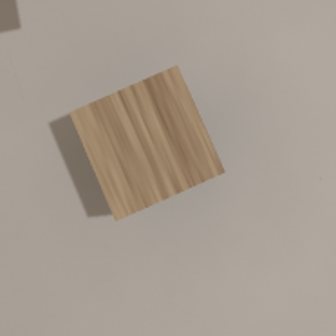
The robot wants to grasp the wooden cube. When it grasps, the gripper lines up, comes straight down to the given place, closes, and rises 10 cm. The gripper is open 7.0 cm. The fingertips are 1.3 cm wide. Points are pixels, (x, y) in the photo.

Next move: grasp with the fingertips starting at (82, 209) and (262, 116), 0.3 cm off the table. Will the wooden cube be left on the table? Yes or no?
No
